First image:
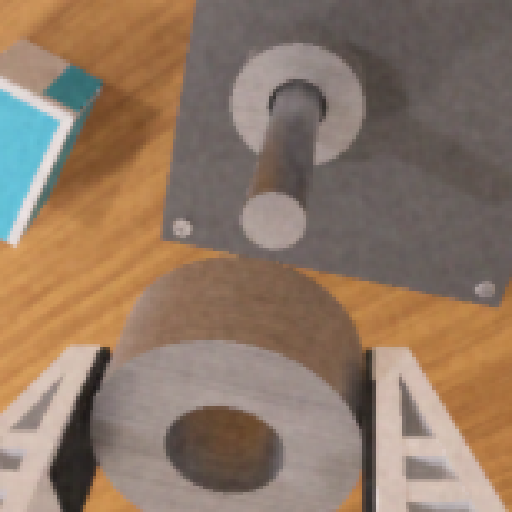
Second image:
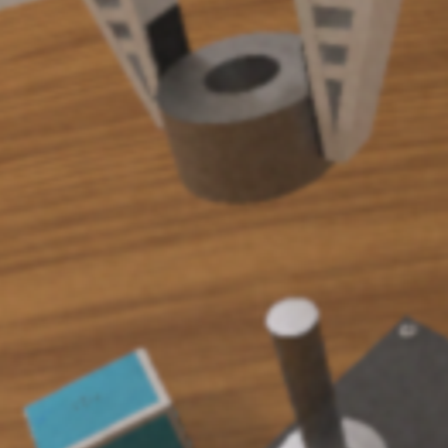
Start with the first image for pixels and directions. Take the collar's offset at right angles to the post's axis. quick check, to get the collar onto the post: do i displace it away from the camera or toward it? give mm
away from the camera, 1.9 mm
